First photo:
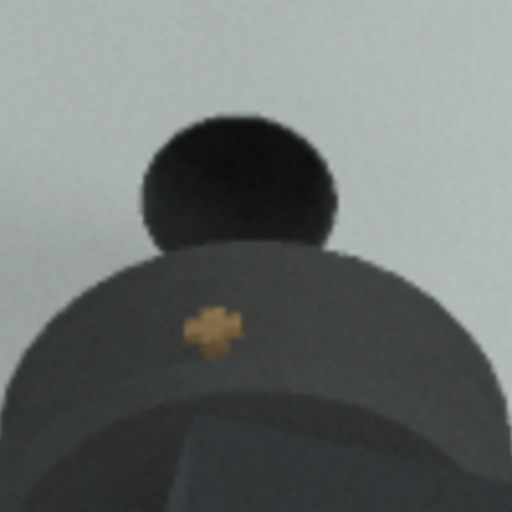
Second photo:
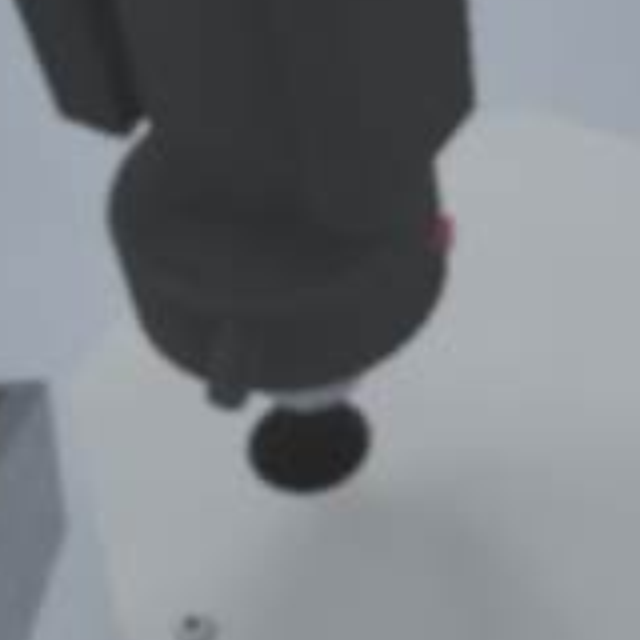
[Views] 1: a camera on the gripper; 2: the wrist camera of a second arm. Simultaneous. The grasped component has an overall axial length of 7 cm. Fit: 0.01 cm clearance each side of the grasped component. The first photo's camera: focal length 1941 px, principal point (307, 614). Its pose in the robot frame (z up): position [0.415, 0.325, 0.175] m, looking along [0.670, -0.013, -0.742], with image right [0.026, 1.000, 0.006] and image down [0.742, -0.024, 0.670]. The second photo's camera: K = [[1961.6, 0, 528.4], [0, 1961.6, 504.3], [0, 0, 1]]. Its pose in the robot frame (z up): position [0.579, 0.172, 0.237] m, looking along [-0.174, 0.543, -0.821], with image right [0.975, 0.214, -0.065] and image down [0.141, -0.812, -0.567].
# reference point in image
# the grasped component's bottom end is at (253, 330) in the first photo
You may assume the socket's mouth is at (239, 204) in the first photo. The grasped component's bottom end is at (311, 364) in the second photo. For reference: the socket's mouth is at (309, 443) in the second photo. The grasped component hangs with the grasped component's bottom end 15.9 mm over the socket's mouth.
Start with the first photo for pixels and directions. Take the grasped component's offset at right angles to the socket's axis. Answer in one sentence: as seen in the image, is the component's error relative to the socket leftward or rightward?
Its error is rightward.
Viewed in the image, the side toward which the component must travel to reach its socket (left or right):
Left
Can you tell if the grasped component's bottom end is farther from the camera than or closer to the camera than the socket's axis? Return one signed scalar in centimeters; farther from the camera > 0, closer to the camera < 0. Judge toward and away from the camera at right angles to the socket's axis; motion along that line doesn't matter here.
0.24
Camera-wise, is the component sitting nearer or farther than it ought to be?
farther
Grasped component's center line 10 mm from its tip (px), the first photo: (254, 402)
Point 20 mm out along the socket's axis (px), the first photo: (234, 332)
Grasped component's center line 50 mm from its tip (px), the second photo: (244, 69)
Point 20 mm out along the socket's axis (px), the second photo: (284, 350)
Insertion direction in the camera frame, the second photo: [0.06, 0.57, 0.82]
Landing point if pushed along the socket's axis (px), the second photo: (329, 437)
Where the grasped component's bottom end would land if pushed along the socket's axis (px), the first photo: (255, 228)
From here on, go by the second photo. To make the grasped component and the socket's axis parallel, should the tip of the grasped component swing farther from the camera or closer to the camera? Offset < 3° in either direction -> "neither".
neither
